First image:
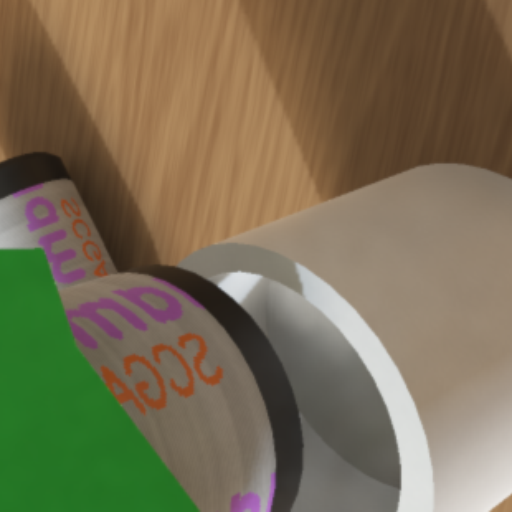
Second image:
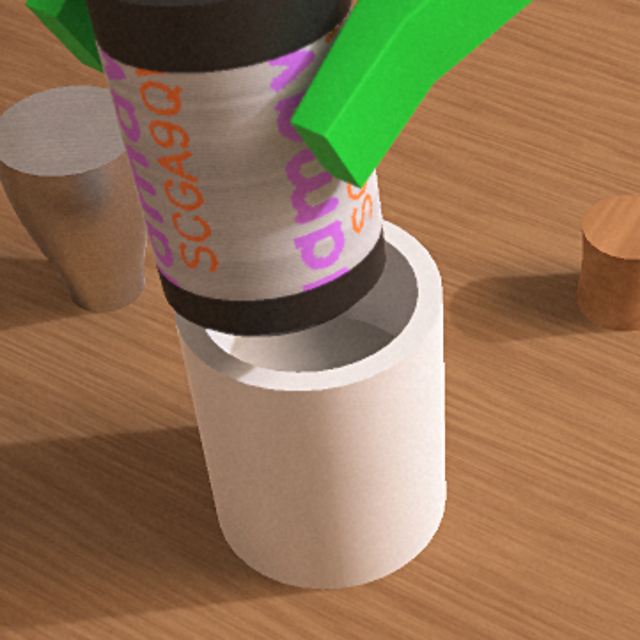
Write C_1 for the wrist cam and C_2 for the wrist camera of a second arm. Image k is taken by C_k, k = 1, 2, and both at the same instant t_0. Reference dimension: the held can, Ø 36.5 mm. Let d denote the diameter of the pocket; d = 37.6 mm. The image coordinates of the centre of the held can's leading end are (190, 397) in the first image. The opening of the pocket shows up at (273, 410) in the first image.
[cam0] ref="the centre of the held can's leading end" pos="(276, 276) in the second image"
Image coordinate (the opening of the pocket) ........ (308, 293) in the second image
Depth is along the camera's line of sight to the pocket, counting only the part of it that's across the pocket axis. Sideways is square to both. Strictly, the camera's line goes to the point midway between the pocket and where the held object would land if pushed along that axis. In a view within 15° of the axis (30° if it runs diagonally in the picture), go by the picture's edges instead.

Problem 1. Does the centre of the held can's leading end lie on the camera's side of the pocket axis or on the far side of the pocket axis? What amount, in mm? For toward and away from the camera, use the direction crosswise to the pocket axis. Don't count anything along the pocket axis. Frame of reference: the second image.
Camera's side, 5 mm

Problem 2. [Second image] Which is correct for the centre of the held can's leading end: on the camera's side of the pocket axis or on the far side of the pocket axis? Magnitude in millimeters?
Camera's side, 5 mm

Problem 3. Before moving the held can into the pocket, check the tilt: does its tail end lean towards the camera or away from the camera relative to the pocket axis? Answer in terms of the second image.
Away

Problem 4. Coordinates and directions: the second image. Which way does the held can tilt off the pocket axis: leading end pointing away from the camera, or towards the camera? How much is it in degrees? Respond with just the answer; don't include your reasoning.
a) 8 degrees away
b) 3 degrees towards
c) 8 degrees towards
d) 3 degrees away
c
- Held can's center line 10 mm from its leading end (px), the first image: (145, 417)
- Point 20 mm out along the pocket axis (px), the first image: (175, 463)
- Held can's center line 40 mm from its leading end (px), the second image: (230, 45)
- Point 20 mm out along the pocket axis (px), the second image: (297, 200)
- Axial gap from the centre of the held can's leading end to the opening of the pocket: 9 mm
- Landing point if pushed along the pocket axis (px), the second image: (282, 317)
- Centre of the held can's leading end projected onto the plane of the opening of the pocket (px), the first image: (233, 376)
